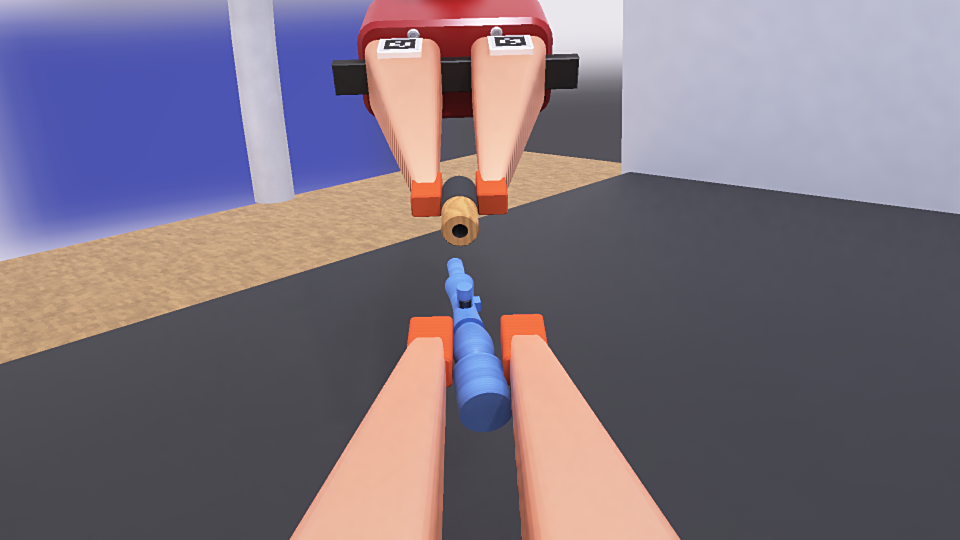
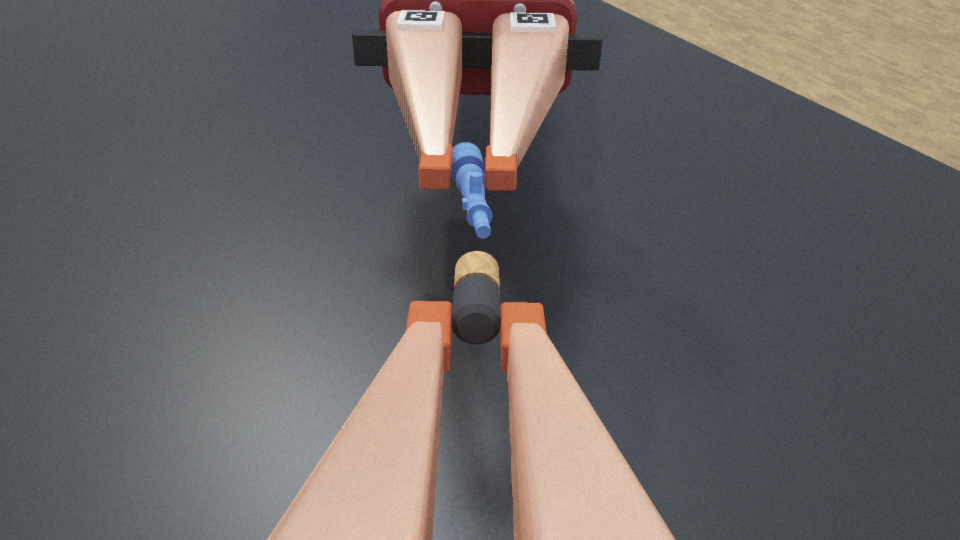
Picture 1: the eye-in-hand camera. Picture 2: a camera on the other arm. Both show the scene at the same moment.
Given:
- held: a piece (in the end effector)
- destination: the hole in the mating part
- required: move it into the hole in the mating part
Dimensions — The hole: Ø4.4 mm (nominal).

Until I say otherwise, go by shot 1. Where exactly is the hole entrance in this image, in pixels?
[460, 231]
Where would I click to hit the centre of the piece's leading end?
[454, 264]
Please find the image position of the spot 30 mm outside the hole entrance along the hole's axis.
[461, 297]
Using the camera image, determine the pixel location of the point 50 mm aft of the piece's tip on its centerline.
[485, 407]
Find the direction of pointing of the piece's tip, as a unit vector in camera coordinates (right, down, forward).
[-0.15, -0.55, 0.82]
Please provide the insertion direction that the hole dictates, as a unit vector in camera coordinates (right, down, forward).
[-0.04, -0.56, 0.82]
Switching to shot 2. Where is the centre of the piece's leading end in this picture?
[483, 232]
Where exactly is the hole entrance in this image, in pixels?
[477, 269]
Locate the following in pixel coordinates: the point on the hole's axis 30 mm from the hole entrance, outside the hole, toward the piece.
[477, 214]
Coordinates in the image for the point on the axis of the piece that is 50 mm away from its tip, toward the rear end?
[465, 159]
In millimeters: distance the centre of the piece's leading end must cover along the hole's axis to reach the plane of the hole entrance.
17 mm
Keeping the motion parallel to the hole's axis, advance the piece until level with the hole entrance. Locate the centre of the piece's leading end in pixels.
[483, 265]
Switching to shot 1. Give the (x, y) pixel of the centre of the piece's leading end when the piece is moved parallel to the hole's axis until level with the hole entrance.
[454, 228]
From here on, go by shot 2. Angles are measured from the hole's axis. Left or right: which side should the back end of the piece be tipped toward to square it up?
Right
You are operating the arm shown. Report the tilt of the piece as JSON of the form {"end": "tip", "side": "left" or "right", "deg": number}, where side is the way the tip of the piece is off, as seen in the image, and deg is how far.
{"end": "tip", "side": "right", "deg": 6.4}
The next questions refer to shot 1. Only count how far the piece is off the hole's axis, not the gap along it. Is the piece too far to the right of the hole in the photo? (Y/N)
N
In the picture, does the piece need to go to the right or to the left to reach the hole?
It needs to go to the right.
